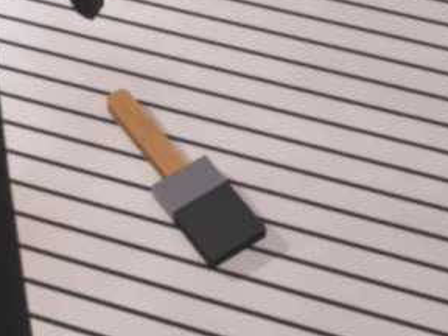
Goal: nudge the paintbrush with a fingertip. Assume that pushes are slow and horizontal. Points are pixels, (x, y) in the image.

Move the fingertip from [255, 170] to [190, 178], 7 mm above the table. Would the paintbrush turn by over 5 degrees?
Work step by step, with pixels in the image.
In the image, it goes mostly left.
The center of mass is at [184, 182].
The push's line passes through the center of mass.
Pushing left, through the center of mass, slides it with almost no turn.
Answer: No
